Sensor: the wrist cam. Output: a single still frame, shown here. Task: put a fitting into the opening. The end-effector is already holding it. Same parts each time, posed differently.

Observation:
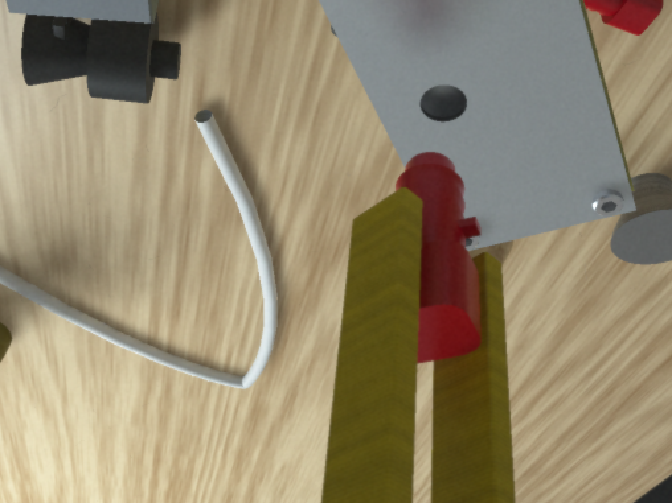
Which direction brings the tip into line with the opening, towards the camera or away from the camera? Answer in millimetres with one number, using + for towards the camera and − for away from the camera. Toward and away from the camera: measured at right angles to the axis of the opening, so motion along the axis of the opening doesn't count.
-3.3
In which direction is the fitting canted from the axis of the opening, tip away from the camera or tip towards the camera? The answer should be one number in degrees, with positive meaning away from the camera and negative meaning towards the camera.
0.4
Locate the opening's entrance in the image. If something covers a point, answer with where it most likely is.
x=443, y=103

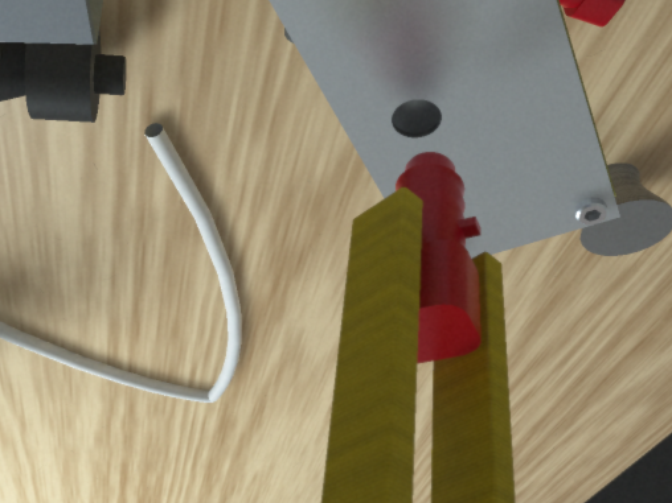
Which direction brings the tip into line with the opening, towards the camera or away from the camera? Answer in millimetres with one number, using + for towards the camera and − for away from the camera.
1.8
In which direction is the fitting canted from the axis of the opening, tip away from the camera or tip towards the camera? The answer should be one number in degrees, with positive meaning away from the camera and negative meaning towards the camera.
2.0
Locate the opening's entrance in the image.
x=416, y=119

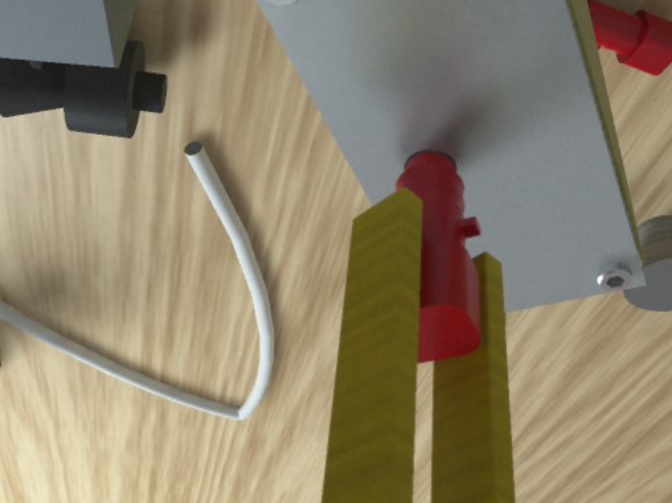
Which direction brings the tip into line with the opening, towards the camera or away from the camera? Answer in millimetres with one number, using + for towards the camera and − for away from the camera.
0.0
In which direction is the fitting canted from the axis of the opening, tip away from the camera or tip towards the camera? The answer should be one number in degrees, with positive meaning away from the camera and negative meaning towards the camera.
0.0
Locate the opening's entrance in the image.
x=430, y=169

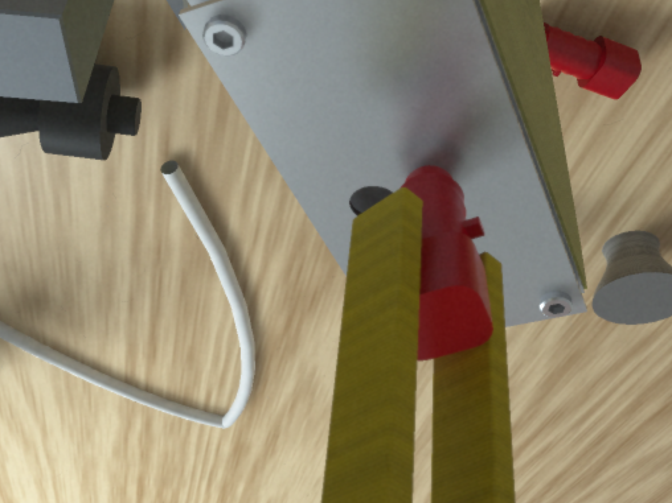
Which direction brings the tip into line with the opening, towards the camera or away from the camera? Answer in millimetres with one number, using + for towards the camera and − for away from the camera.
-6.6
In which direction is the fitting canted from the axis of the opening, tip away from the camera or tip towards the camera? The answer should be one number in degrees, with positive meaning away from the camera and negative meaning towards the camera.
9.6
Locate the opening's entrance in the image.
x=374, y=204

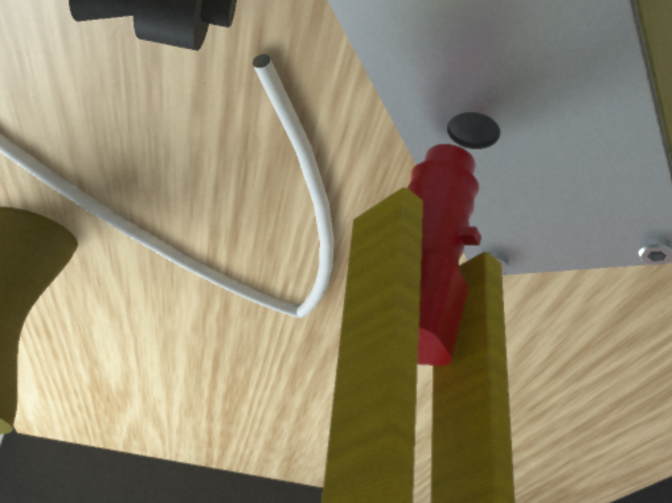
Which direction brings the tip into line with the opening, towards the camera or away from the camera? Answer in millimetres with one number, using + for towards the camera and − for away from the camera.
3.3
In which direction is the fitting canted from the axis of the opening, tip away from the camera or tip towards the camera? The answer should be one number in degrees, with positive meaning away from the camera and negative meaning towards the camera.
-4.3
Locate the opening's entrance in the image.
x=473, y=131

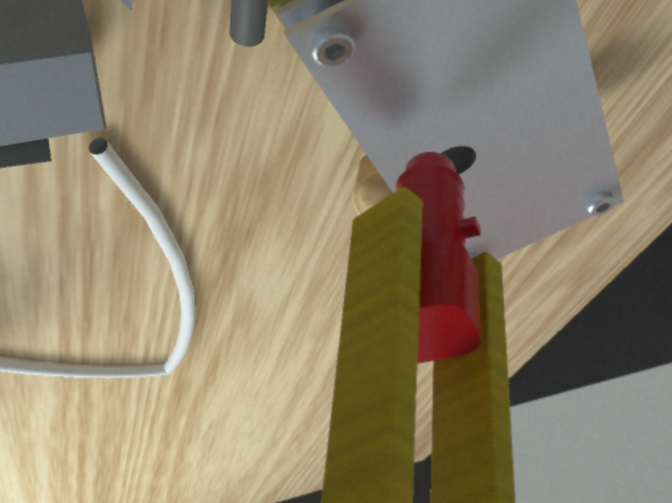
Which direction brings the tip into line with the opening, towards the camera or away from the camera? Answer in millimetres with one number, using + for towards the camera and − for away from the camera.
-12.0
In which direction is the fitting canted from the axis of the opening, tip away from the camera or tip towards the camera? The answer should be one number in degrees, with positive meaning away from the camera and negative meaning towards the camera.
15.0
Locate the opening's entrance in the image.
x=453, y=162

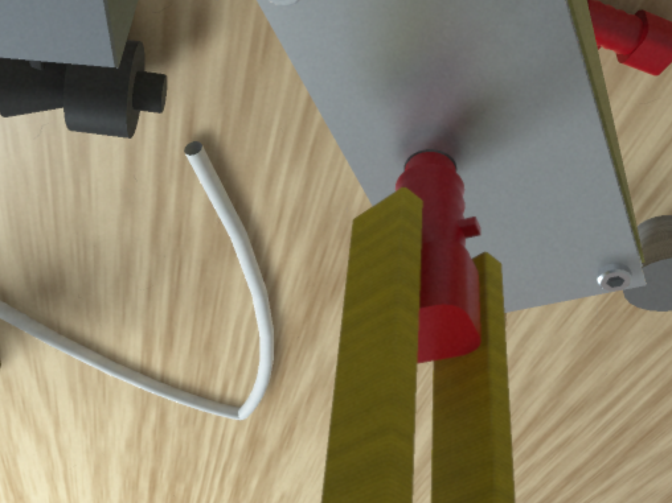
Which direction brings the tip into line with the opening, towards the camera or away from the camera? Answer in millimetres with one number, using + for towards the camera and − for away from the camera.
0.0
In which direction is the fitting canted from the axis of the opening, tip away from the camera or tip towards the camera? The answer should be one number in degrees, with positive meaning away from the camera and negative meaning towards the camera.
0.0
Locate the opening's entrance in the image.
x=430, y=169

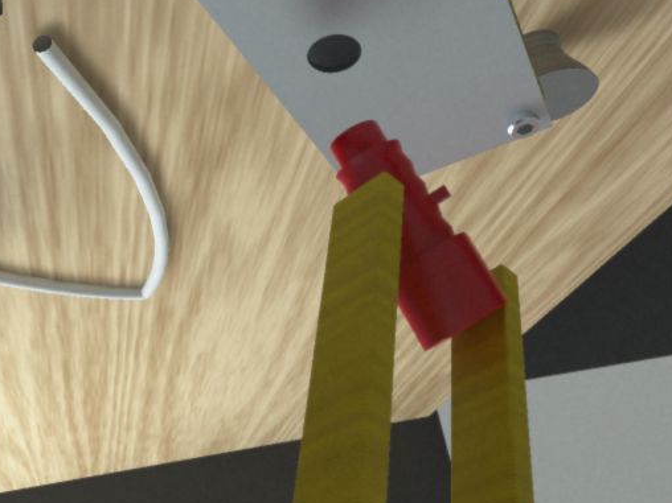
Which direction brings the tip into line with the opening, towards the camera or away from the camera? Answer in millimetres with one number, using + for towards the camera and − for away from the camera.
3.8
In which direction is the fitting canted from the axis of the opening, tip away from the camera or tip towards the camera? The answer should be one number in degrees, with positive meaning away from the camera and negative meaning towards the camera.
-20.3
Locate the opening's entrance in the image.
x=334, y=54
